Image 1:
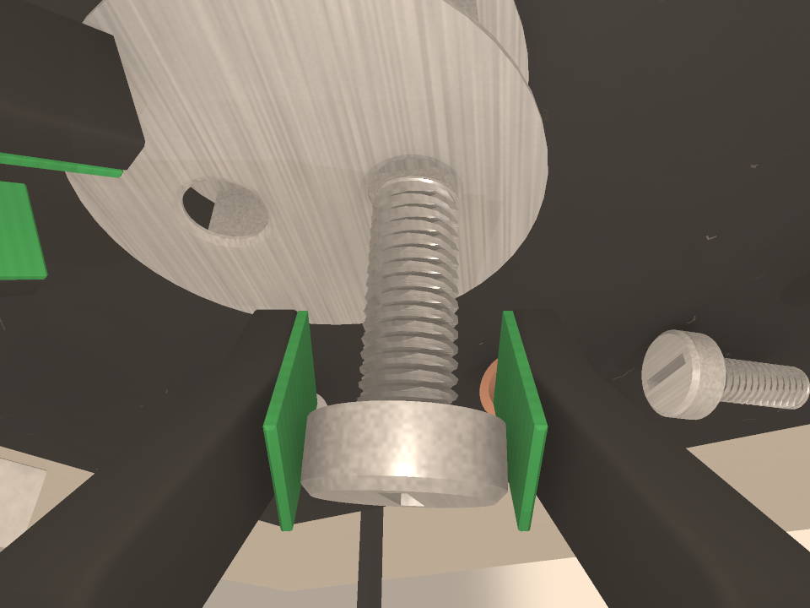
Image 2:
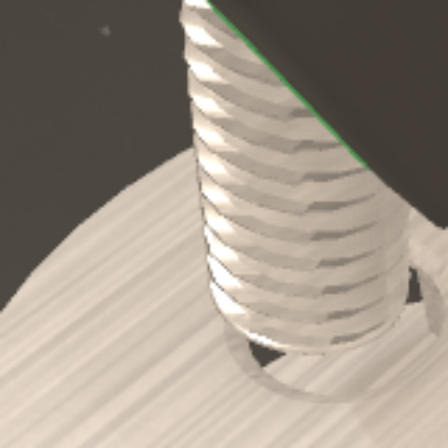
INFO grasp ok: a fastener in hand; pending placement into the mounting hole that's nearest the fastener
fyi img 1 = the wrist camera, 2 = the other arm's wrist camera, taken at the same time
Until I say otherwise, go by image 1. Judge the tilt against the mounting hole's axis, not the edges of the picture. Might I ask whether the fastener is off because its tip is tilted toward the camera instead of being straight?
Yes
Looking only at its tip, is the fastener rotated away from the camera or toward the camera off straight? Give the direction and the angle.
Toward the camera, 11°
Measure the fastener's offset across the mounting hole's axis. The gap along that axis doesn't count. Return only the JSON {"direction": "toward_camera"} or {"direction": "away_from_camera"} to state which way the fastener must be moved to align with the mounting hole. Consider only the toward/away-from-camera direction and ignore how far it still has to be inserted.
{"direction": "away_from_camera"}
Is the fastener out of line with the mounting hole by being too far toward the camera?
Yes
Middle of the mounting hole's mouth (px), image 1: (411, 195)
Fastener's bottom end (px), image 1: (415, 199)
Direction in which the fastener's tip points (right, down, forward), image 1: [0.04, -0.92, 0.39]
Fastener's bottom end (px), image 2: (310, 293)
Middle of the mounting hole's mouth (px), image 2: (343, 311)
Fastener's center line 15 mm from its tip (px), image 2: (305, 168)
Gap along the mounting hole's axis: 3.9 mm
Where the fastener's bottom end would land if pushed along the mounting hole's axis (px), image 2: (318, 319)
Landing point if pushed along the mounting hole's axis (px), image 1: (415, 187)
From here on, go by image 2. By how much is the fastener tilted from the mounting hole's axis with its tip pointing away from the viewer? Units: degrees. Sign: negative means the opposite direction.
-3
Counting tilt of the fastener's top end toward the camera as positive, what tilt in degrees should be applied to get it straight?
3°
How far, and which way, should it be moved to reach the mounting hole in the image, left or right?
2.7 mm right
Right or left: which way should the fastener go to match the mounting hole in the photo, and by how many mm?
Right, 2.7 mm
